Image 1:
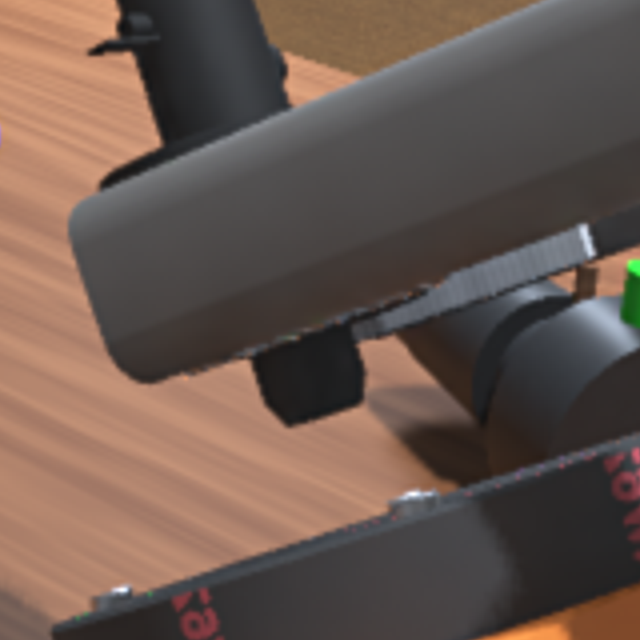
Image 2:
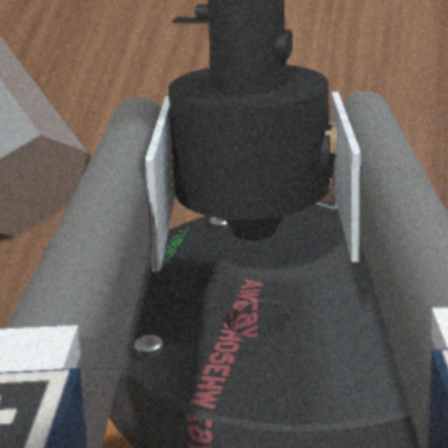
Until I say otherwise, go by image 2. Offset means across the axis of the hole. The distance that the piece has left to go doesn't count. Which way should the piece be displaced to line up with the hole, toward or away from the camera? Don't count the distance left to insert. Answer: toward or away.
toward
